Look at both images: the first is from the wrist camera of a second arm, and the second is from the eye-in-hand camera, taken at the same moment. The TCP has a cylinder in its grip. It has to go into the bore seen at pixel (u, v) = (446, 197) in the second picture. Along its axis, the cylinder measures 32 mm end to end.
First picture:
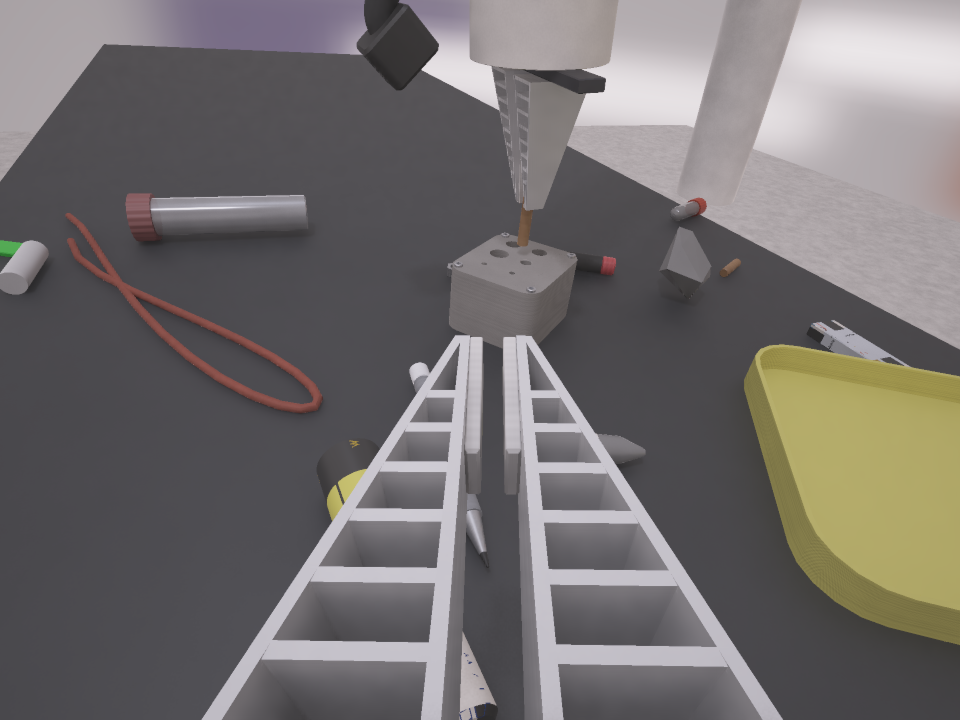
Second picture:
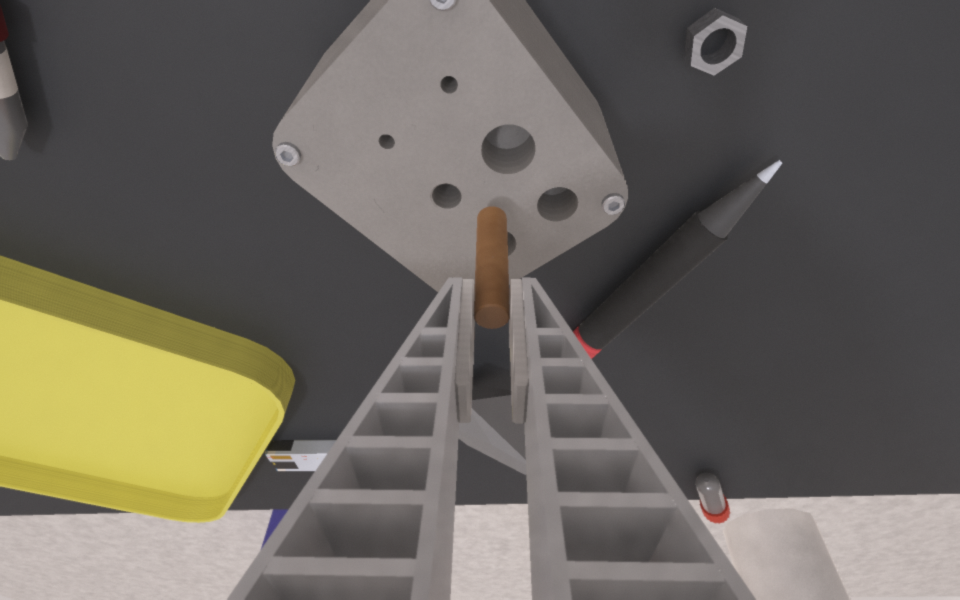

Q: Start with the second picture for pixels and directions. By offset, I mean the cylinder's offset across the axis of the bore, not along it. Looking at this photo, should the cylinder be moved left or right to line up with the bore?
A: It should be moved left.
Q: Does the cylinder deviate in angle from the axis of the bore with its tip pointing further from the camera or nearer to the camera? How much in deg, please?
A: 0°
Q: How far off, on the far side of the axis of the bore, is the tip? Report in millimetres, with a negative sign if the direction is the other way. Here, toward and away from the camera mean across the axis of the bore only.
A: 0.2
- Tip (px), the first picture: [522, 244]
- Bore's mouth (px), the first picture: [526, 262]
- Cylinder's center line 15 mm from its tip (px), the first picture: [525, 221]
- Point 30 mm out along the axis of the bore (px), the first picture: [533, 216]
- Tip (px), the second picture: [491, 217]
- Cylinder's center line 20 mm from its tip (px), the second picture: [491, 275]
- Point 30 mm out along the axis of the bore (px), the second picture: [437, 281]
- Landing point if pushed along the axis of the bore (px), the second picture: [491, 200]
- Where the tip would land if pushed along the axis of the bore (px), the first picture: [521, 254]
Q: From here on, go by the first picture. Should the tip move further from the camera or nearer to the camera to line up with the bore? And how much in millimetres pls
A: 10.4 mm nearer
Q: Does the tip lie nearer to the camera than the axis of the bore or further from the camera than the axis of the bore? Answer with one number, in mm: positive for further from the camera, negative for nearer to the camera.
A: 10.4
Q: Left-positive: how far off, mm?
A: 4.0 mm
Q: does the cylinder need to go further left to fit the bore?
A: no
